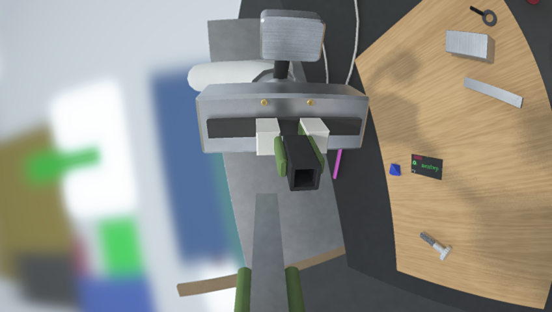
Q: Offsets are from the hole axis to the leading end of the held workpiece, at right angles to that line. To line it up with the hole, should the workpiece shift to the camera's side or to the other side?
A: the camera's side
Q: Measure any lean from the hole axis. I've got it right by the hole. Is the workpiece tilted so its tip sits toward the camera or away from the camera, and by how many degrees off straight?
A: Tip away from the camera, 9°
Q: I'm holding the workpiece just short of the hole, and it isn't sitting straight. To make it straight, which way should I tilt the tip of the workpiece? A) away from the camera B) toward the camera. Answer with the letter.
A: B
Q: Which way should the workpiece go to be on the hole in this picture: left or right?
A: right
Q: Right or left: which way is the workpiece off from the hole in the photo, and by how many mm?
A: Left, 21 mm
